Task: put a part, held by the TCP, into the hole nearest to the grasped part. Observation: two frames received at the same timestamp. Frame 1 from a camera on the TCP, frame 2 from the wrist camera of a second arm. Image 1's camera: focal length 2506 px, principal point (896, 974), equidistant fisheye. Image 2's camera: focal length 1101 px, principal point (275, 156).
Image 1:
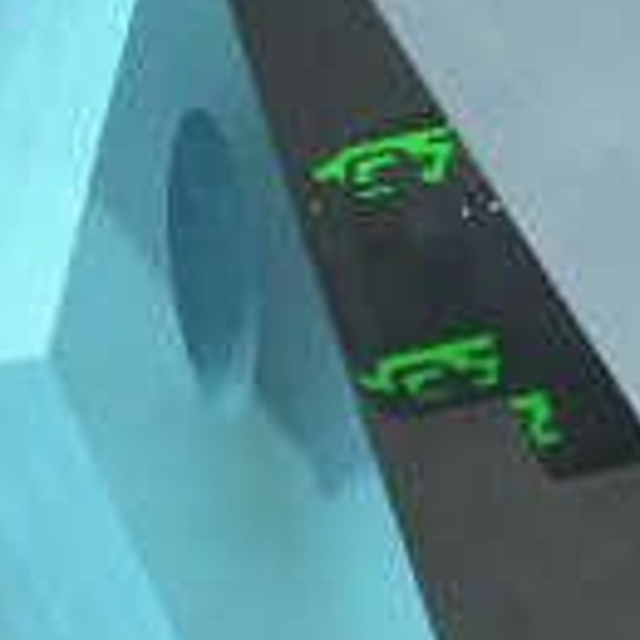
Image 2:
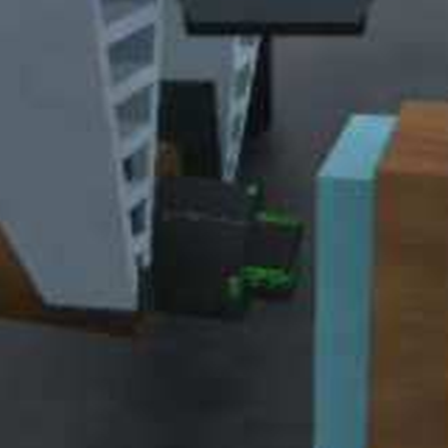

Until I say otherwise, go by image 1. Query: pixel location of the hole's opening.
(214, 262)
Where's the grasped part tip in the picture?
(358, 279)
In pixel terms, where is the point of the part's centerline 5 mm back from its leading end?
(446, 258)
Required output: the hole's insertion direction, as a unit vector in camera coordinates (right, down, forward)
[-1.00, 0.08, 0.03]
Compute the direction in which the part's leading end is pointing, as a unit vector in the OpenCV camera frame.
[-0.98, 0.18, 0.06]
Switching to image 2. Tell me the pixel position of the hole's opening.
(332, 228)
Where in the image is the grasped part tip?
(296, 260)
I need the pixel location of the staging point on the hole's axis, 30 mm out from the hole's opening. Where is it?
(183, 215)
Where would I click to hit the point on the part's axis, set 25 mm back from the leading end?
(170, 242)
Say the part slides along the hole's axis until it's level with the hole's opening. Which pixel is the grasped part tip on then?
(328, 264)
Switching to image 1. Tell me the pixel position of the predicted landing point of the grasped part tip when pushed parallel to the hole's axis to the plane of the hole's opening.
(250, 292)
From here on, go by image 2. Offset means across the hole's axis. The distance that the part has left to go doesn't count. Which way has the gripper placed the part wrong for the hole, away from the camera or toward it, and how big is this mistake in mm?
Toward the camera, 1 mm.
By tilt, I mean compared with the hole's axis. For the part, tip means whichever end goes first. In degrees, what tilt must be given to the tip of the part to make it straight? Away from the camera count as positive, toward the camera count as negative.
-5.6°
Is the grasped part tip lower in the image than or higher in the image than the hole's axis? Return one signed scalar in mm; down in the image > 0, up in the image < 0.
7
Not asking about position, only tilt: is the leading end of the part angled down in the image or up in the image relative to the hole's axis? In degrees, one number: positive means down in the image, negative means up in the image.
2.8
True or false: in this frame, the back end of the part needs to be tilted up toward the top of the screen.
False
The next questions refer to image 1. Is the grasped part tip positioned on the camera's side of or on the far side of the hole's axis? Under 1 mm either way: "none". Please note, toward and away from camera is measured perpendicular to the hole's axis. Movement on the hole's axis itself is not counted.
Far side
